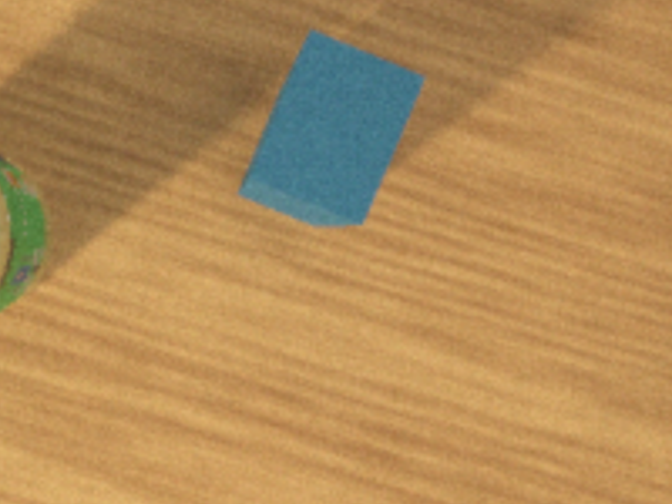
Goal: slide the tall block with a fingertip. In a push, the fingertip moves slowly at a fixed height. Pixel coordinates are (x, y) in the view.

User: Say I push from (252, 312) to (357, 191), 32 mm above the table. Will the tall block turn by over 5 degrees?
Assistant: Yes
